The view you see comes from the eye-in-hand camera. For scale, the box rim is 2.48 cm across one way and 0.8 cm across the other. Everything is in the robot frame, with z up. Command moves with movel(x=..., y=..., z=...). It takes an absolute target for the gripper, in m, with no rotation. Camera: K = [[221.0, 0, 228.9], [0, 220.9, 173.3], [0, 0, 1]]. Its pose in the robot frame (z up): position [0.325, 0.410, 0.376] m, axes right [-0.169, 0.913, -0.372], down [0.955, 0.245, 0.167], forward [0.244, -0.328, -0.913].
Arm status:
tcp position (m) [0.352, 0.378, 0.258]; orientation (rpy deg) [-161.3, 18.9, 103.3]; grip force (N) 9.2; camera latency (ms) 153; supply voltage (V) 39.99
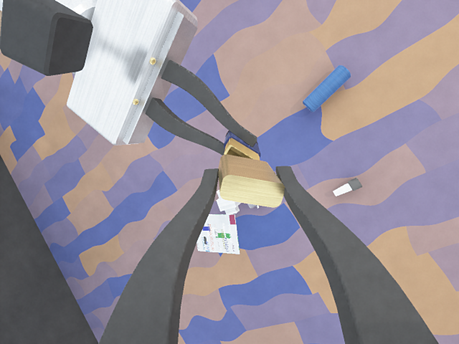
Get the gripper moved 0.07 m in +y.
movel(x=0.352, y=0.448, z=0.258)
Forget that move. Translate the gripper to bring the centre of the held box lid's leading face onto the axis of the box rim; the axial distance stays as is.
movel(x=0.352, y=0.378, z=0.258)
